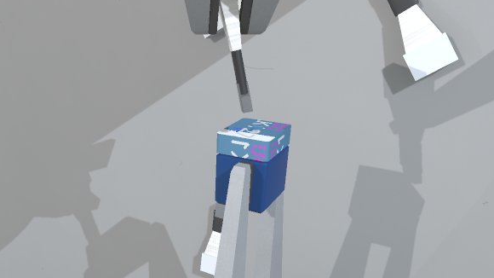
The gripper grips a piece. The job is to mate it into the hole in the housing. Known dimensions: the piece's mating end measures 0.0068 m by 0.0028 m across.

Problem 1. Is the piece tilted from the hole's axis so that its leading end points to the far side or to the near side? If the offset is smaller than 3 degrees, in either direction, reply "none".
Near side
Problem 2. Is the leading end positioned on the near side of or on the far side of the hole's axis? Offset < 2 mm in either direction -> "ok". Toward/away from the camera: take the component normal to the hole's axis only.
Near side
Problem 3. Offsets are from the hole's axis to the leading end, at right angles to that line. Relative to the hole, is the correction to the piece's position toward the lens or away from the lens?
Away from the lens
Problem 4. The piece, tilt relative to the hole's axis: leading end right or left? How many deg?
Right, 14 degrees
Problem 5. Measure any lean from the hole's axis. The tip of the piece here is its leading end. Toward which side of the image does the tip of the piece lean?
Right
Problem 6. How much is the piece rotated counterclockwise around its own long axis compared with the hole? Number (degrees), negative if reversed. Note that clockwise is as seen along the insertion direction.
30
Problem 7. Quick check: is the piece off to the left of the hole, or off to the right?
It's off to the left.
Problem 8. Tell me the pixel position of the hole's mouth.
(255, 128)
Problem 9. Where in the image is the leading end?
(246, 111)
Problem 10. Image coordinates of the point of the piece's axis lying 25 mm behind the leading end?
(230, 19)
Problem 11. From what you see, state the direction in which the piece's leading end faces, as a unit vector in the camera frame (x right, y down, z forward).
[0.22, 0.93, 0.31]
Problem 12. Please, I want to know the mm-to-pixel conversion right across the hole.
3.2
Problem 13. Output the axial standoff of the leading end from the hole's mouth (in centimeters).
0.82 cm
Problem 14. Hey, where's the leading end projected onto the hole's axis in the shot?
(257, 103)
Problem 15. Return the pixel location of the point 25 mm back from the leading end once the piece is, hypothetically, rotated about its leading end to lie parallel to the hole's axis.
(252, 17)
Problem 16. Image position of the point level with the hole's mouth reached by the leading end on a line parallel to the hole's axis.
(245, 138)
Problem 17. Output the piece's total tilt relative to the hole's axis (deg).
15 degrees
